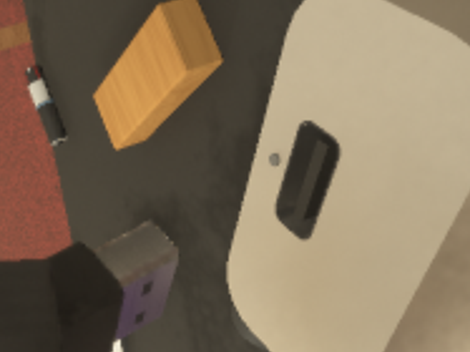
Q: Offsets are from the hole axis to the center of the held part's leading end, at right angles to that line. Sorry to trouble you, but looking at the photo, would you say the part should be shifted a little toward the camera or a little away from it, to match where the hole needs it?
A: away

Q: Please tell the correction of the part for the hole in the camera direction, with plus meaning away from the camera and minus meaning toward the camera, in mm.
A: +1.8 mm

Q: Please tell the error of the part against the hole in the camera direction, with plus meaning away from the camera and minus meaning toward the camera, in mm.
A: -1.8 mm

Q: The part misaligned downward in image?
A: Yes

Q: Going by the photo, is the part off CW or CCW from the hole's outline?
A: It's off 10.0° CW.

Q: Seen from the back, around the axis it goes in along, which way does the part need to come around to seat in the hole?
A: Counterclockwise

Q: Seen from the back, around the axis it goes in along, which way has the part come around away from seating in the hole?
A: Clockwise

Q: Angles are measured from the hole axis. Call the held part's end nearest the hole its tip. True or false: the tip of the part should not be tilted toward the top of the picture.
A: True

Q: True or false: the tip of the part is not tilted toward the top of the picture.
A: False
